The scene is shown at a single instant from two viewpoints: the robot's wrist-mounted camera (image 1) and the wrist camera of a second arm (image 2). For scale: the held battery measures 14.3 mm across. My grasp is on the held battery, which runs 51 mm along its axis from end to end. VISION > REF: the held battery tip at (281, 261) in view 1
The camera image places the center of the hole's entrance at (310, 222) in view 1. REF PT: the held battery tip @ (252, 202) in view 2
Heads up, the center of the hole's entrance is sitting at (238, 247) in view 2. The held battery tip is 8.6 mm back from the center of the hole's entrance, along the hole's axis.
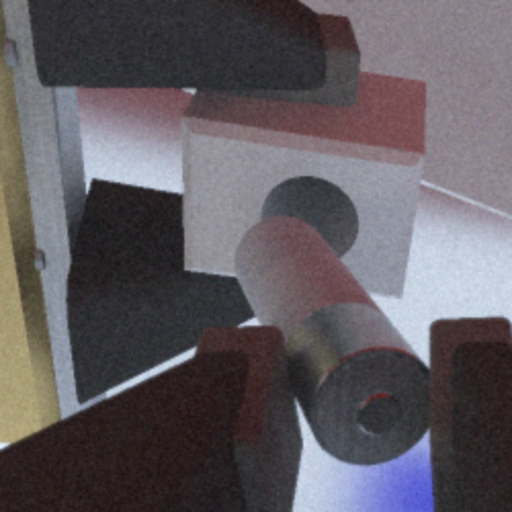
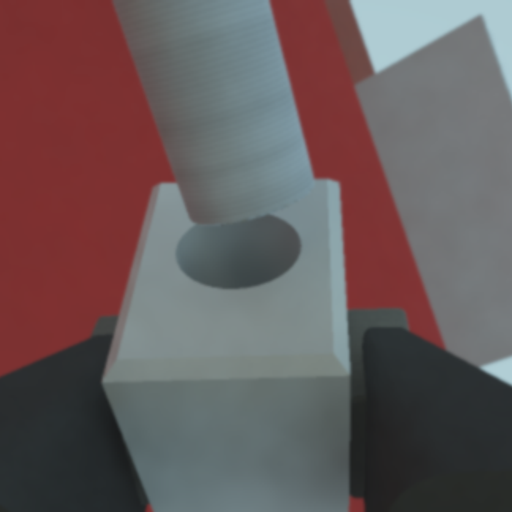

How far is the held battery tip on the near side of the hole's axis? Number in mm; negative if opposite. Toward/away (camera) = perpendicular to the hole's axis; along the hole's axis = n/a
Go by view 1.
-3.2
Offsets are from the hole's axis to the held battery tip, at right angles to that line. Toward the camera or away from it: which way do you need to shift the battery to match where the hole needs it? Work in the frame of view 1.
Toward
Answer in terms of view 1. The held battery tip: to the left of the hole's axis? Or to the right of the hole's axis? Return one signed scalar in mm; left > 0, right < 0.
2.8
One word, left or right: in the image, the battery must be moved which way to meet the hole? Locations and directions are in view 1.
right
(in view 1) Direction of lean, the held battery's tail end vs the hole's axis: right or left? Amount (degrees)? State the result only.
16° right
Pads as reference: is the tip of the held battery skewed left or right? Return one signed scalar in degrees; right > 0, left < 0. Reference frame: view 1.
-20
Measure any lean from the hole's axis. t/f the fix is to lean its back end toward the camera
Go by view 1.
false
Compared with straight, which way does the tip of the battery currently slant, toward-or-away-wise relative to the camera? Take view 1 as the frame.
Away from the camera
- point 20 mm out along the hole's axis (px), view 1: (295, 288)
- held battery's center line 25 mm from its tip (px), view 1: (320, 322)
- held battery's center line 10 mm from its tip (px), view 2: (224, 109)
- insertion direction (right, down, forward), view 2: [0.01, 0.66, 0.75]
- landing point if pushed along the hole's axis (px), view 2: (260, 264)
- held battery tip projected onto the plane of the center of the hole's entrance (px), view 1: (288, 234)
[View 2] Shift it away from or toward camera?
Away
